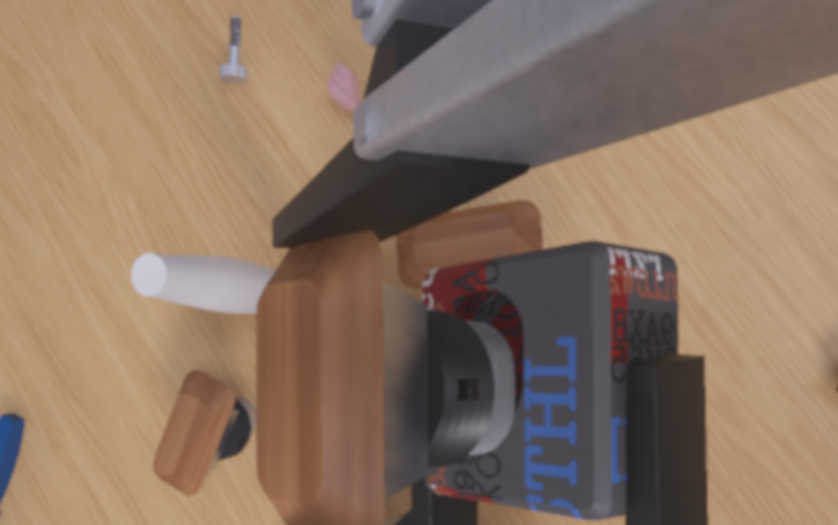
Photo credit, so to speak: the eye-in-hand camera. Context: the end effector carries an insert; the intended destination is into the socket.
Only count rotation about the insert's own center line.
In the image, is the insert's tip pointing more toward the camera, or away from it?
away
